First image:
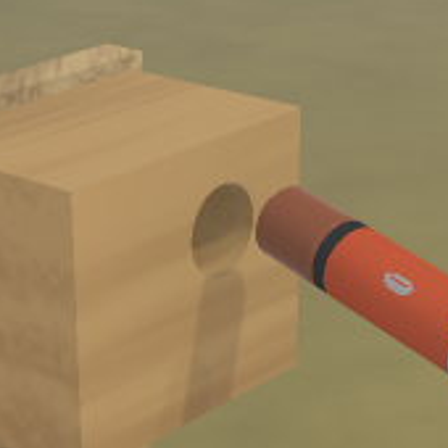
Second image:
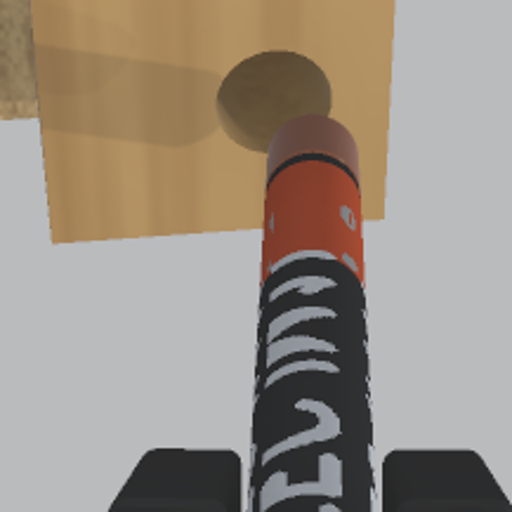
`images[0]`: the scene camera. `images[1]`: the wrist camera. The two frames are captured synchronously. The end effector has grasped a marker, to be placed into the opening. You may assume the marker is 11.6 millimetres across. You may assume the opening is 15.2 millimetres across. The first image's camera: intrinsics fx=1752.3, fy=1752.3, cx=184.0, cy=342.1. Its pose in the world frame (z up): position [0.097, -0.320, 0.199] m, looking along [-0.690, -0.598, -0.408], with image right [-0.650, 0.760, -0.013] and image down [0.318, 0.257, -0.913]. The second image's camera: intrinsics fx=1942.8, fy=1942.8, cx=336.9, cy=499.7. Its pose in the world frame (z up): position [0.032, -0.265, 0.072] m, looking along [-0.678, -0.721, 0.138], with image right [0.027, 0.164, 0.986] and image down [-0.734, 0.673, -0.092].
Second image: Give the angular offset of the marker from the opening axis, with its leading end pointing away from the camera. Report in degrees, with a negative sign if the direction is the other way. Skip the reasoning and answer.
13
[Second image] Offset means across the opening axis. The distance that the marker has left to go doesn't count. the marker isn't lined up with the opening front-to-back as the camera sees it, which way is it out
back, away from the camera
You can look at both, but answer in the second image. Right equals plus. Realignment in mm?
-3 mm
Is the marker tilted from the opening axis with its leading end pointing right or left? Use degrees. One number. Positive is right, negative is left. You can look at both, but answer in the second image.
6
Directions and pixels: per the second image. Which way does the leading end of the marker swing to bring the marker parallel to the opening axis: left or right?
left
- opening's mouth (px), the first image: (223, 230)
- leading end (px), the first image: (280, 218)
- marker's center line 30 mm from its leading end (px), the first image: (417, 304)
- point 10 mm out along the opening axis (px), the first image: (273, 244)
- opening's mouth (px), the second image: (274, 102)
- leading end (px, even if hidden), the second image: (312, 155)
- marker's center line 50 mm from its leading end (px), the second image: (312, 331)
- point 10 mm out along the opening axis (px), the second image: (285, 144)
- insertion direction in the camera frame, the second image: [-0.16, -0.67, 0.72]
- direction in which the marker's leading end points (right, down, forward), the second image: [-0.01, -0.52, 0.85]
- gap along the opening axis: 10 mm
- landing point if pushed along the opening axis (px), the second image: (301, 115)
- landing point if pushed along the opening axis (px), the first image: (231, 204)
